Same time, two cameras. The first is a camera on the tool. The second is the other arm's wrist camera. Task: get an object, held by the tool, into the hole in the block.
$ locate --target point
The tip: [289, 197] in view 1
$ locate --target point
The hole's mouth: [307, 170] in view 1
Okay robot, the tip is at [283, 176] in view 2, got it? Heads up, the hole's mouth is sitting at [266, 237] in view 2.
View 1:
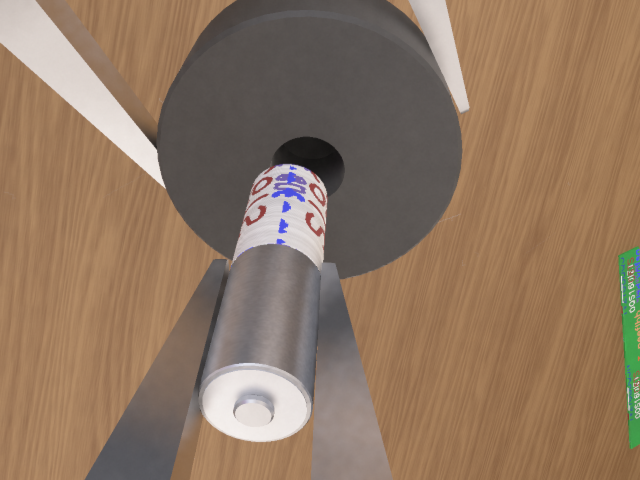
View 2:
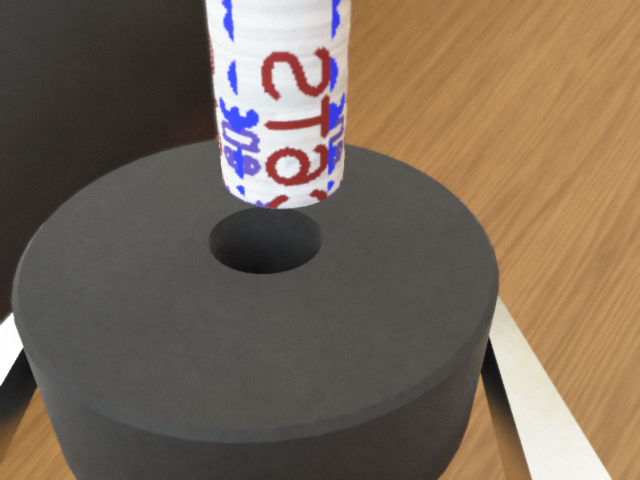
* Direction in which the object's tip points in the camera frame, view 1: [0.05, -0.57, 0.82]
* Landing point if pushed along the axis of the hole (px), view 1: [292, 170]
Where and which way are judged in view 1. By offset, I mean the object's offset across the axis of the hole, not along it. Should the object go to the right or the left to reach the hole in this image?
The right
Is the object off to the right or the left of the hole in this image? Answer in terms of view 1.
The left
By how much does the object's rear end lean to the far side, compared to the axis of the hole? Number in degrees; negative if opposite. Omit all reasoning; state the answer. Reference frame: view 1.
-0.9
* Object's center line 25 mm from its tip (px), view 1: [275, 280]
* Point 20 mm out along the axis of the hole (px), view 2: [259, 93]
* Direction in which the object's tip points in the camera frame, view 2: [-0.01, 0.79, 0.61]
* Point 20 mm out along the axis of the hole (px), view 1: [302, 227]
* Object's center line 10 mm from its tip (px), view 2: [281, 99]
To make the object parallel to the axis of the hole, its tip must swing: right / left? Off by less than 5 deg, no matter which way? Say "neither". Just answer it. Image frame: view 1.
neither
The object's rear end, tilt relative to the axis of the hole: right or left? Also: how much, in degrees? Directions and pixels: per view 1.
0.9 deg left
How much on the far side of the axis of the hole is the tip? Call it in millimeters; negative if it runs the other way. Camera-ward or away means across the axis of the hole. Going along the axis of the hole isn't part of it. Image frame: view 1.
0
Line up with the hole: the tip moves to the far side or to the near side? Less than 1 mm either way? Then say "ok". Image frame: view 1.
ok
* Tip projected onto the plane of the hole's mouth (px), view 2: [285, 244]
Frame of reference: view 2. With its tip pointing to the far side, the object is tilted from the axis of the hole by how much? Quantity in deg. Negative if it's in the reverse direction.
1.3
